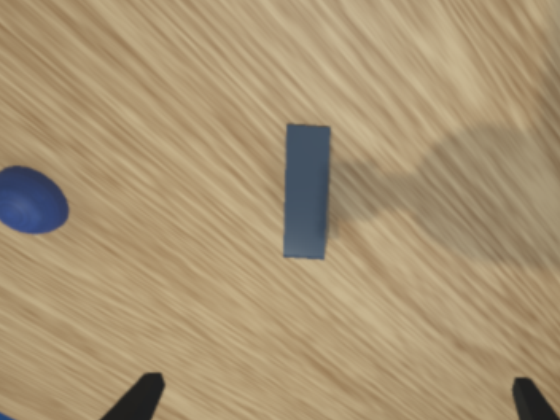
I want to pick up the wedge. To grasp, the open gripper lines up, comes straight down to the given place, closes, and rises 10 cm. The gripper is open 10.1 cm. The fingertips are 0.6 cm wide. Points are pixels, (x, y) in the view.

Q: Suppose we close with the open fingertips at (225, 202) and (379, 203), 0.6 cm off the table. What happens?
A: It's held firmly, and lifts cleanly.
